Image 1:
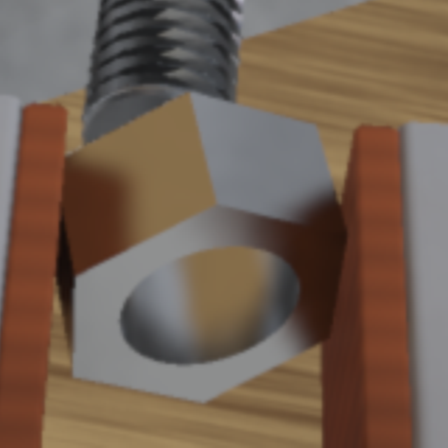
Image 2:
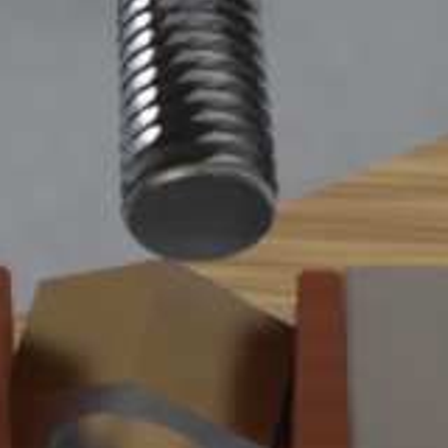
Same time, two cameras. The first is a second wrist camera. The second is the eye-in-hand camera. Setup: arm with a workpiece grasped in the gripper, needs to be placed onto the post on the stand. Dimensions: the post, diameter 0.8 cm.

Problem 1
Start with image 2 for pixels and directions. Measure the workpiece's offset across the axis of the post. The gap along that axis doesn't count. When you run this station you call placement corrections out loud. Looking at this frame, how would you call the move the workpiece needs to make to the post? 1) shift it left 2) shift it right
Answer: 2

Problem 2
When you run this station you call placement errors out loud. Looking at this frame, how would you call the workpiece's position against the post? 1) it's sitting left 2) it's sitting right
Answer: 1

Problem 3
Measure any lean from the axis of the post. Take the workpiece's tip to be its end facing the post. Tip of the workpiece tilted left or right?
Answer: Right

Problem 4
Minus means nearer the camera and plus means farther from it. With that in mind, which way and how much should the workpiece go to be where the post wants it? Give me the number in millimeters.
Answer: -2.9 mm
